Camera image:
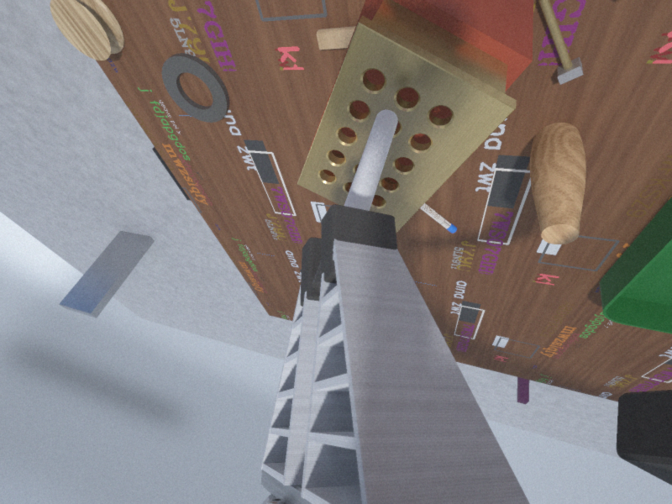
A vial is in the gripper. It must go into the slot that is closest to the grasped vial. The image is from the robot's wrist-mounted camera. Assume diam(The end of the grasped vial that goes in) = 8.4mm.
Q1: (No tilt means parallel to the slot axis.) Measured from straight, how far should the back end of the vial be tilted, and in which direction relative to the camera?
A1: 7.5°, toward the camera

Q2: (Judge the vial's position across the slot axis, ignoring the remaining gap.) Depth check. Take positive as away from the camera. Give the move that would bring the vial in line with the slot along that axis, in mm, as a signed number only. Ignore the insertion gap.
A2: -1.3

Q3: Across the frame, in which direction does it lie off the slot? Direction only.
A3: left

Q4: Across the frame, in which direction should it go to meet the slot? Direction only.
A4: right

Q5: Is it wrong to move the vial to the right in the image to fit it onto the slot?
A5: No
